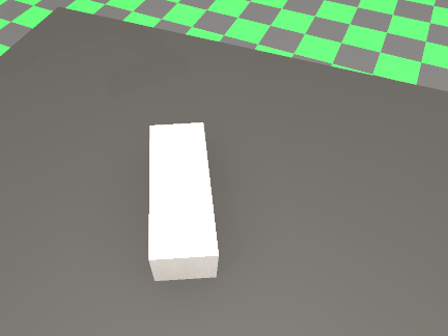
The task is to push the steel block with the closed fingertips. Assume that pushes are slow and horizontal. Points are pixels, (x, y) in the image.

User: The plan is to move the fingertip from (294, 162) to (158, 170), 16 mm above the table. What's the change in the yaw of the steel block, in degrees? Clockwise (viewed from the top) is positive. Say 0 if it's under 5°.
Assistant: -39
